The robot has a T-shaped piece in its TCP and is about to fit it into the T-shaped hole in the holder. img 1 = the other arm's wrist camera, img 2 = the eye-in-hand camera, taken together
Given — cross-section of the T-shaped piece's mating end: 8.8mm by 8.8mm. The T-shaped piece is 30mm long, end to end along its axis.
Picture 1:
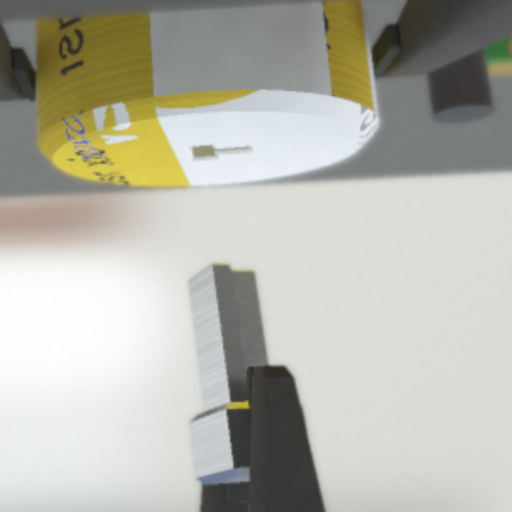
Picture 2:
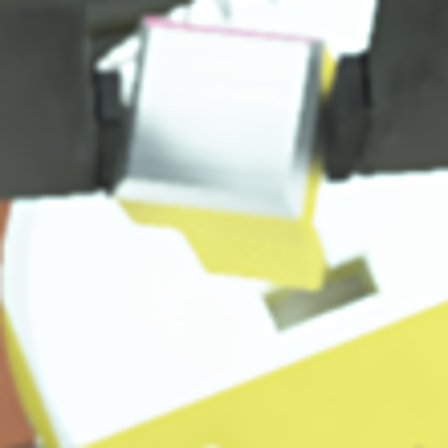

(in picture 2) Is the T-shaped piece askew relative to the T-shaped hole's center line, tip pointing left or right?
right

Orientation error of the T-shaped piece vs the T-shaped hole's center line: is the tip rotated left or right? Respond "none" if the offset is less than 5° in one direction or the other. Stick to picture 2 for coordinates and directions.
right

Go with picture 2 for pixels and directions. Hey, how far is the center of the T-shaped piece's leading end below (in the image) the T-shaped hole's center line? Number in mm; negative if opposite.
1.8

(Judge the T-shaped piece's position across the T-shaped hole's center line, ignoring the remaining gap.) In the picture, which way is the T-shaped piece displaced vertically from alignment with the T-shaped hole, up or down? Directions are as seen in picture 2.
Down

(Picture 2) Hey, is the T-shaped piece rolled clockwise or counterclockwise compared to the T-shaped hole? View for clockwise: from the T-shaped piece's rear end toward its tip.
clockwise

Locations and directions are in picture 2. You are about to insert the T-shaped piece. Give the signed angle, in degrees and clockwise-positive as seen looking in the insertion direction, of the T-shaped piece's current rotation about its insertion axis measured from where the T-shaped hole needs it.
+31°
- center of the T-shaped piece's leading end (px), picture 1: [225, 271]
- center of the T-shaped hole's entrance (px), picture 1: [219, 151]
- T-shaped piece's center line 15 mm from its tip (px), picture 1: [238, 370]
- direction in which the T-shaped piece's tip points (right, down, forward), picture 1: [-0.10, -0.90, 0.42]
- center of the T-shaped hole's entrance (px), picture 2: [307, 262]
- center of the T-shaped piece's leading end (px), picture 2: [271, 227]
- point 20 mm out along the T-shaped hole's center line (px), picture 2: [319, 203]
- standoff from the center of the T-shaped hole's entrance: 19.7 mm
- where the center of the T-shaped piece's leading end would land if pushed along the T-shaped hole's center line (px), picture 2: [263, 283]
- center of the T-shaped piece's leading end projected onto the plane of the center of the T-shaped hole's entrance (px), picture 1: [216, 146]

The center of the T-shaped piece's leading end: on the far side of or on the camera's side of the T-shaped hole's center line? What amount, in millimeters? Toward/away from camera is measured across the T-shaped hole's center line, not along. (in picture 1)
4.1 mm to the camera's side

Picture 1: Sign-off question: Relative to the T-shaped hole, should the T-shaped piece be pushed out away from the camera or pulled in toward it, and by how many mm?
Out away from the camera, 4.1 mm
